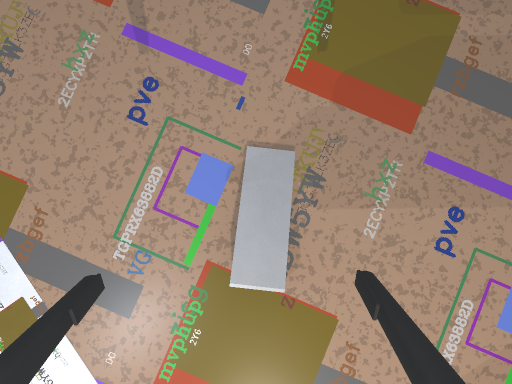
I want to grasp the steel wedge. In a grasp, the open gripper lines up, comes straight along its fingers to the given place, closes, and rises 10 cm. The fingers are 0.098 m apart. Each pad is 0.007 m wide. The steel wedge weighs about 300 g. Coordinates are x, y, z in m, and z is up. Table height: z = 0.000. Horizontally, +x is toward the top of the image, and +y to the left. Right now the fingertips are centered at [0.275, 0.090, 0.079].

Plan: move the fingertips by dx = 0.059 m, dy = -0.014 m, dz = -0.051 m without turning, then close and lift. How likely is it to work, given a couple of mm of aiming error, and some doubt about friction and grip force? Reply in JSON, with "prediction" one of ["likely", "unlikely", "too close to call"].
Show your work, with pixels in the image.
Open fingertips: [180, 154] and [342, 152]
Their height above the table: 0.028 m
Way in: clear.
Between the pads: nothing. They close 0.025 m short of it.
Answer: {"prediction": "unlikely"}
